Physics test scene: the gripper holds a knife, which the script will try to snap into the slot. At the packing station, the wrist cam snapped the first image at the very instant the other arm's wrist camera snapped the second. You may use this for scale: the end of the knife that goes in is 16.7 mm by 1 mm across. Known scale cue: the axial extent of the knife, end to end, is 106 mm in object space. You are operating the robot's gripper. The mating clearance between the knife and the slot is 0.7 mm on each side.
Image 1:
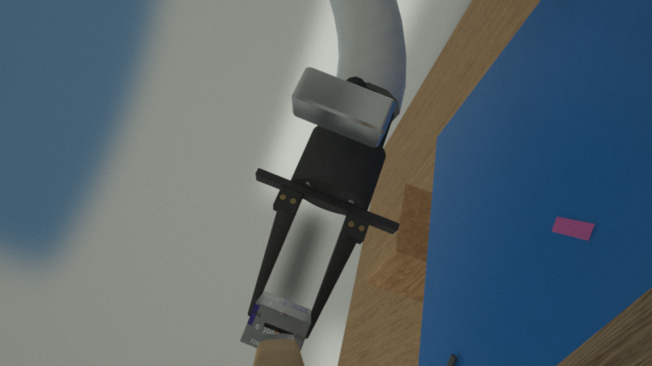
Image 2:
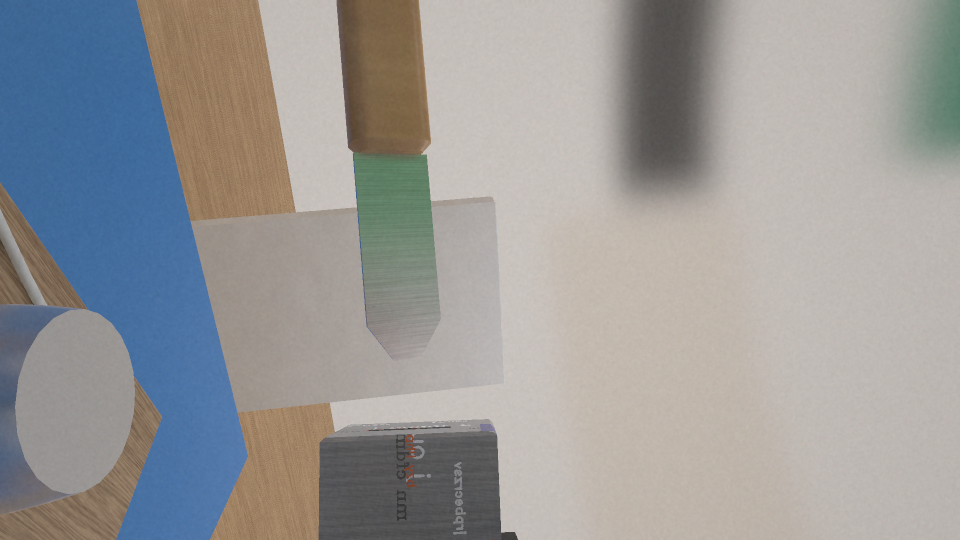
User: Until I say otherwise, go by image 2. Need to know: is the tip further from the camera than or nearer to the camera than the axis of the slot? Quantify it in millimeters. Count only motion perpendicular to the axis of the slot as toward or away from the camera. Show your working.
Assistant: Image 2: tip at (407, 358), slot at (409, 428)
Image 1: tip at (277, 334), slot at (278, 330)
Let g be the gap along the axis, d the offset away from image 2's camera, and s the offset to the right in image 2
s ≈ -0.2 mm
In image 2 it looks 14.7 mm out along the axis: 0.99 g + 0.11 d = 14.7
In image 1 it looks 2.2 mm out along the axis: 0.26 g + 0.97 d + 0.05 s = 2.2
Solving: g = 15.0 mm, d = -1.8 mm
Final answer: nearer, 1.8 mm
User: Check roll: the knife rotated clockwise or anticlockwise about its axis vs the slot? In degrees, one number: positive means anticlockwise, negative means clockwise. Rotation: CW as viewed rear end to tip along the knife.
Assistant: 23
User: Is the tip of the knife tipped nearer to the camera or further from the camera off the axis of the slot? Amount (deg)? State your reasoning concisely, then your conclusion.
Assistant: If it were straight, the knife would be seen about 90° from end-on
It's seen about 84° from end-on
Its rear end leans 90 - 84 = 6° nearer to the camera, so its tip points further from the camera
Final answer: further, 6 degrees
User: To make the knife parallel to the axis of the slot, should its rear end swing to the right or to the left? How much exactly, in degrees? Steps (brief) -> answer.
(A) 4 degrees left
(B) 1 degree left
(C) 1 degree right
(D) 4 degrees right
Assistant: Tip at (407, 358)
50 mm back along its center line: (389, 134)
If it were straight, that would be at (404, 142)
The difference has a component of 14.7 px to the left
At about 4.42 px/mm, that's 14.7 / 4.42 = 3.3 mm
Its rear end leans asin(3.3 / 50) = 4° that way, so its tip points to the right
Final answer: D
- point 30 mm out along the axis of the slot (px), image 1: (273, 345)
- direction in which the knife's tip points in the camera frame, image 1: [-0.13, 0.22, 0.97]
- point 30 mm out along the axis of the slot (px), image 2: (407, 292)
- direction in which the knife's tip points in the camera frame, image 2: [0.09, 1.00, -0.04]
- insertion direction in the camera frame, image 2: [0.04, 0.99, -0.16]
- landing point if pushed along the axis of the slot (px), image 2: (408, 429)
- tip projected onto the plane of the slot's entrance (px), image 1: (279, 327)
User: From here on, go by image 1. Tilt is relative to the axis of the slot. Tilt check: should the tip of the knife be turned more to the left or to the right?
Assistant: right
